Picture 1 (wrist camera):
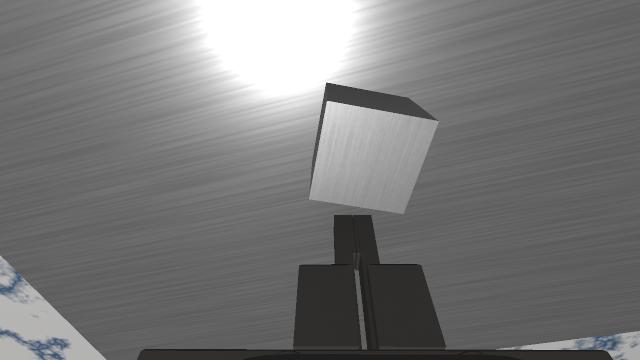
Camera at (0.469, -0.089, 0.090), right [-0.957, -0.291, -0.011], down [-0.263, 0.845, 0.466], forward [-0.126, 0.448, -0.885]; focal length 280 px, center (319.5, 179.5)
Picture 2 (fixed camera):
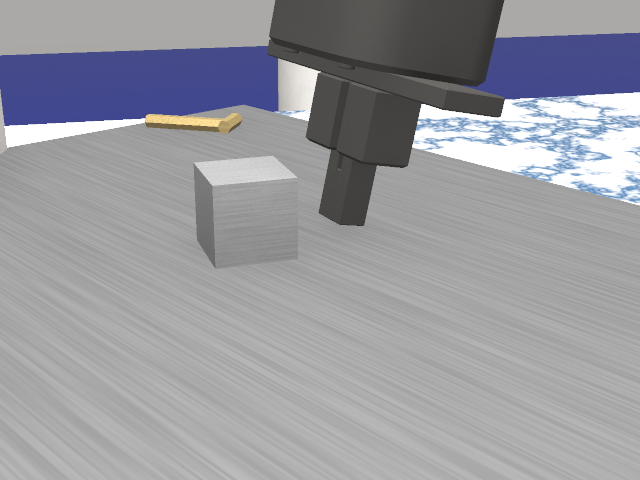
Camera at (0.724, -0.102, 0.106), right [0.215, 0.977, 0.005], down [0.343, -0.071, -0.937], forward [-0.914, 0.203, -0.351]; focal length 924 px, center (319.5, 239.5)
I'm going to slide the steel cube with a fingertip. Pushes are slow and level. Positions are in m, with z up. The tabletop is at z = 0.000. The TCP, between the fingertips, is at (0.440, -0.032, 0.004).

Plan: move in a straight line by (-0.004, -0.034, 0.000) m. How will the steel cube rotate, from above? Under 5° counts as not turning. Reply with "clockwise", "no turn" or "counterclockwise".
counterclockwise

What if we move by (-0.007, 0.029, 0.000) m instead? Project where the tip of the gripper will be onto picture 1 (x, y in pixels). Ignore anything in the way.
(343, 279)
